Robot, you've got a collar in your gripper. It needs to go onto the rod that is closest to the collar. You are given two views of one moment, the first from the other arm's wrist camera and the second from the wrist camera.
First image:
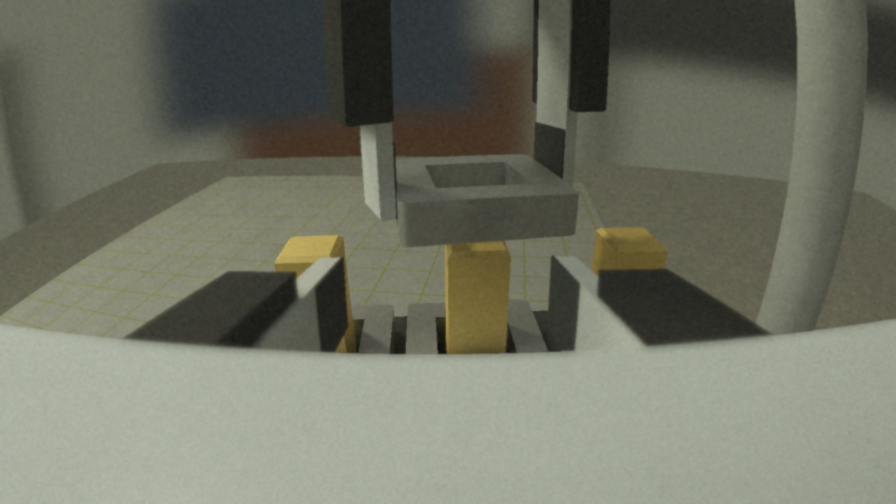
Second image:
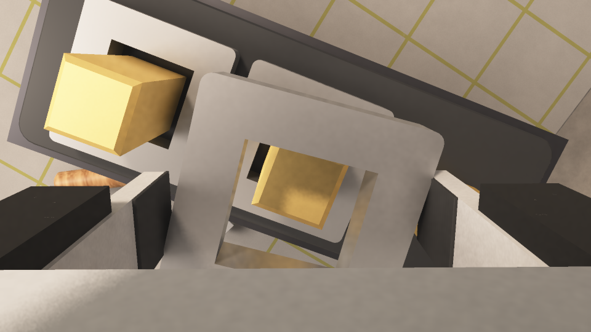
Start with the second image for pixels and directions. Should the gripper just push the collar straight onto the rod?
Not yet. Roll the collar 6.2° clockwise, as seen from its back end. Then push it straight on.
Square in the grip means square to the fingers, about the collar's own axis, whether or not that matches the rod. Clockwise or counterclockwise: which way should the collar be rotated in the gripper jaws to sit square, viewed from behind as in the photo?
Counterclockwise
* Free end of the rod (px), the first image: [476, 240]
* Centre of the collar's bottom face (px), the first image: [474, 211]
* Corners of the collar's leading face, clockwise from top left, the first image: [391, 193], [524, 186], [578, 235], [400, 248]
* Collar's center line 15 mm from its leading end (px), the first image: [474, 176]
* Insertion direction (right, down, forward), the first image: [0.01, 0.91, 0.41]
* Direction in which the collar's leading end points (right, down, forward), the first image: [0.01, 0.91, 0.41]
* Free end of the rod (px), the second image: [300, 184]
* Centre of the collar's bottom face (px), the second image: [294, 201]
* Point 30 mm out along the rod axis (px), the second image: [301, 214]
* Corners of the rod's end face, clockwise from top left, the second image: [281, 142], [343, 166], [318, 224], [258, 202]
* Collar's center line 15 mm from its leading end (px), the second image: [294, 218]
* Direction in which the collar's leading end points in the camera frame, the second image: [0.00, -0.22, 0.98]
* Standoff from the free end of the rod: 0.014 m
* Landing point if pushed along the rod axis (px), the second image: [294, 189]
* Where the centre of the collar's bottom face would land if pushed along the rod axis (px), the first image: [473, 242]
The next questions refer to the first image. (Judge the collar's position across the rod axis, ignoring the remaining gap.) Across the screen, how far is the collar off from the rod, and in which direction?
1 mm to the left
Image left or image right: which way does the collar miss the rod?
Image left
